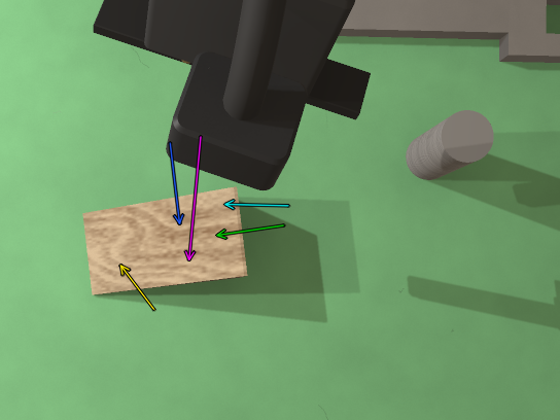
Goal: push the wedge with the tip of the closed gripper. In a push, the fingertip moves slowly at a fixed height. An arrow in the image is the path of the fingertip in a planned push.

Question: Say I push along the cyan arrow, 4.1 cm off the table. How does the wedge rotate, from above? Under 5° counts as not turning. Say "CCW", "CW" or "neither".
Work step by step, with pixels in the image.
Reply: The push goes from [288, 205] to [225, 204].
In the image, it goes mostly left.
The center of mass is at [183, 241].
The push's line passes above the center of mass.
Pushing left, above the center of mass, turns it counterclockwise.
Answer: CCW
